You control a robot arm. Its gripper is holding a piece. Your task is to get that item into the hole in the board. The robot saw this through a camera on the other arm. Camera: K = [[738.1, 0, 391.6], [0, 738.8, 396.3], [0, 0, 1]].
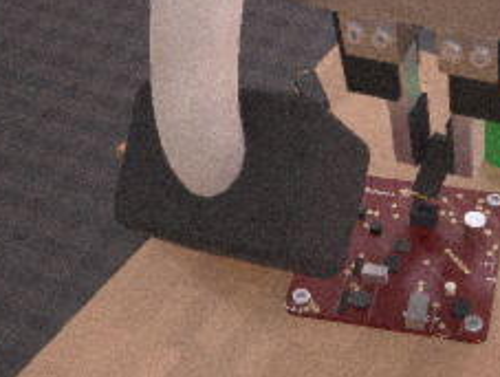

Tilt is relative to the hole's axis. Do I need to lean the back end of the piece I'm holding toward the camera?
Yes.
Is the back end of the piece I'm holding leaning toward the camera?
No.
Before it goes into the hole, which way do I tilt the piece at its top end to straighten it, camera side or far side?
Camera side
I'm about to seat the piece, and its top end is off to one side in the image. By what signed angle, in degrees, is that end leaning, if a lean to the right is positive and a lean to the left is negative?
18°
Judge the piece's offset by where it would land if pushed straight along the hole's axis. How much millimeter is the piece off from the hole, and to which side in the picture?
1.8 mm to the left
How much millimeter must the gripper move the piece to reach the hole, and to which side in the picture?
1.8 mm to the right
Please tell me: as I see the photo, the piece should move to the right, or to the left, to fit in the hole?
To the right
